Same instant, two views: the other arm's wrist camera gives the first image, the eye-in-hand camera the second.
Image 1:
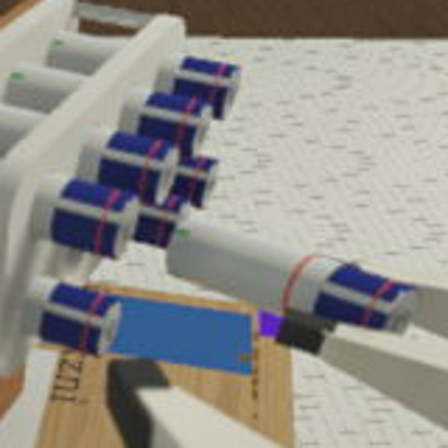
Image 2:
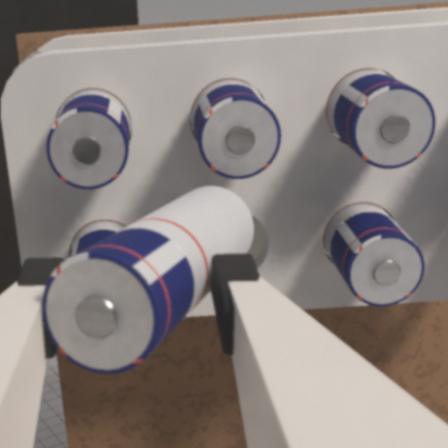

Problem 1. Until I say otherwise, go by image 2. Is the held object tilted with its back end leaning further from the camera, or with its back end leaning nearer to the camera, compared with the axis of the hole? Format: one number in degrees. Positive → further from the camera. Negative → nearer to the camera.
-12
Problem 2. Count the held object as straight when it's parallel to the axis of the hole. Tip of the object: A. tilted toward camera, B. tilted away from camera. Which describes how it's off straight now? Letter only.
B
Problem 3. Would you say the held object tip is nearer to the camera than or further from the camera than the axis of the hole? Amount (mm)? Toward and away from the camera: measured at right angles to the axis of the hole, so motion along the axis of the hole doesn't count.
18 mm nearer
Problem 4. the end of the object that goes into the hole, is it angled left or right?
right
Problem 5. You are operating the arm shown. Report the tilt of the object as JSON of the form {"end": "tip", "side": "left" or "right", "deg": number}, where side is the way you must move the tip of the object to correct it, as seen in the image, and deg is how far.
{"end": "tip", "side": "left", "deg": 16}
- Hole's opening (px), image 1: [75, 253]
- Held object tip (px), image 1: [183, 246]
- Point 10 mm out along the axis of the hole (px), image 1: [104, 261]
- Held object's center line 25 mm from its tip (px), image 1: [258, 272]
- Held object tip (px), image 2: [212, 228]
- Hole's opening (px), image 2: [232, 246]
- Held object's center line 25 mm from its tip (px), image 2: [179, 253]
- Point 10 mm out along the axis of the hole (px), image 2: [236, 259]
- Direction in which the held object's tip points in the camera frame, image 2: [0.33, -0.28, 0.90]
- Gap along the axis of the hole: 35 mm
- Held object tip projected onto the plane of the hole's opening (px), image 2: [201, 185]
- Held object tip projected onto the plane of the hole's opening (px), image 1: [72, 216]
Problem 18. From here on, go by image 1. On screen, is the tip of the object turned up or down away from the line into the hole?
up
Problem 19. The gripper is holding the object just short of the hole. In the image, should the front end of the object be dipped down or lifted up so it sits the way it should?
down
